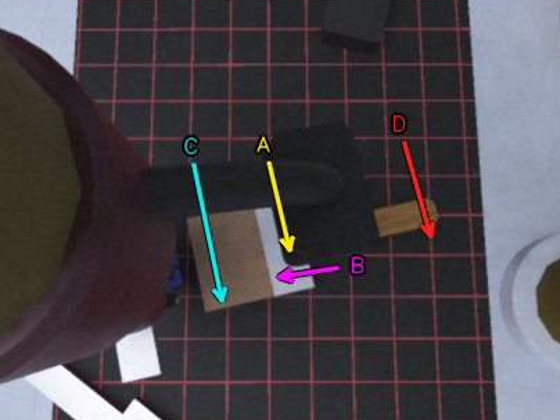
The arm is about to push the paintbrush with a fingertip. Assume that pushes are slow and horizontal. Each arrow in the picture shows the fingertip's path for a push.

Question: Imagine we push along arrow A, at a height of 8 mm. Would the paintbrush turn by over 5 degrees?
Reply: No
